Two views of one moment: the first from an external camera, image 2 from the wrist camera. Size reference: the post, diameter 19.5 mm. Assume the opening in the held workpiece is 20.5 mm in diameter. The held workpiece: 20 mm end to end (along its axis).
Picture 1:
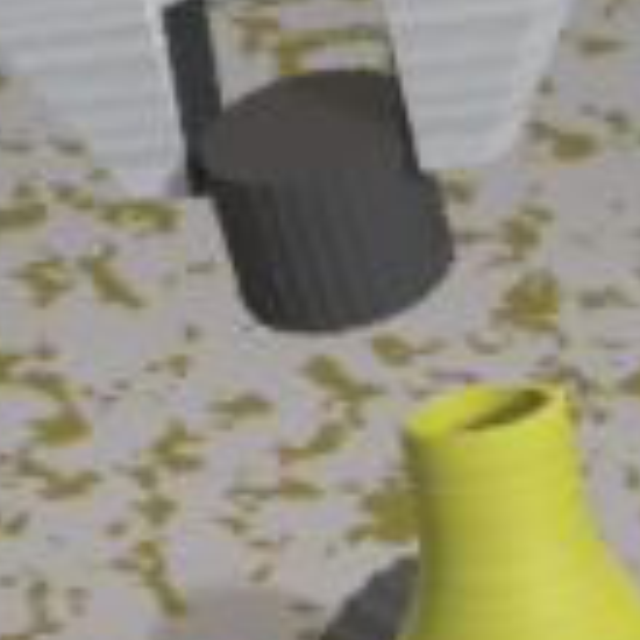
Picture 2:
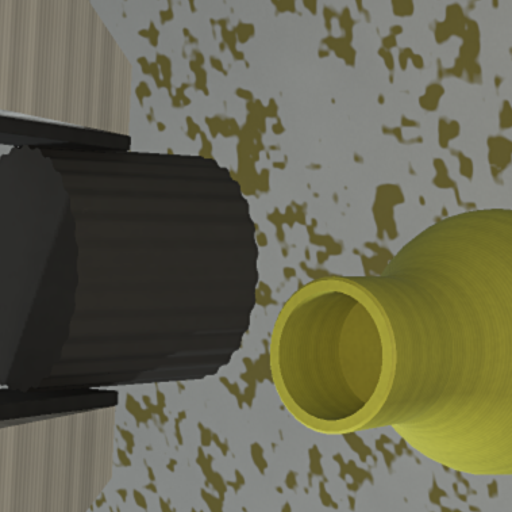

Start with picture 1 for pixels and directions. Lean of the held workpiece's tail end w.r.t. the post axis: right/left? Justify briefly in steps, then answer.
Leading end at (349, 274)
20 mm back along its center line: (305, 127)
If it were straight, that would be at (316, 108)
The difference has a component of 13.6 px left
At about 8.83 px/mm, that's 13.6 / 8.83 = 1.5 mm
Its tail end leans asin(1.5 / 20) = 4° that way, so its leading end points right
So: left
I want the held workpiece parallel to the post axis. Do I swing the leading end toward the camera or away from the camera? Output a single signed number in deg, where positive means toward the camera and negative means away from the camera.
+15
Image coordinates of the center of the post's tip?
(480, 408)
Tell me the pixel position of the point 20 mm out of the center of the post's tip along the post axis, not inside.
(448, 244)
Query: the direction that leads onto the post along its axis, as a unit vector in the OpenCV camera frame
[0.21, 0.96, 0.18]
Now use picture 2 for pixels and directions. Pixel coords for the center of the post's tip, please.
(329, 355)
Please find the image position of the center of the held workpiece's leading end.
(194, 267)
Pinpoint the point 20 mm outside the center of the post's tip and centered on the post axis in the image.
(218, 365)
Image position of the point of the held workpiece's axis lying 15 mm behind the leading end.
(68, 268)
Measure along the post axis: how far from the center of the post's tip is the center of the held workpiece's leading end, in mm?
18.9 mm
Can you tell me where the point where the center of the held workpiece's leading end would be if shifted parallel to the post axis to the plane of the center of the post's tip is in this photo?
(299, 268)
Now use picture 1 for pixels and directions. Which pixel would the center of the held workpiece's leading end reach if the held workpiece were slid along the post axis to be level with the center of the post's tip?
(379, 429)
